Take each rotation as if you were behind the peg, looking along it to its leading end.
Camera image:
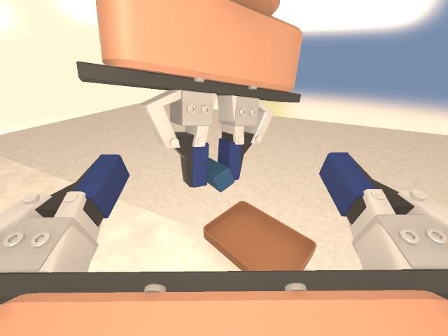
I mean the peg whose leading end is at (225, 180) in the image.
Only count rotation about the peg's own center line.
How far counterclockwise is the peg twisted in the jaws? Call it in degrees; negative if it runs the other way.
-27.6
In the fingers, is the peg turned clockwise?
Yes
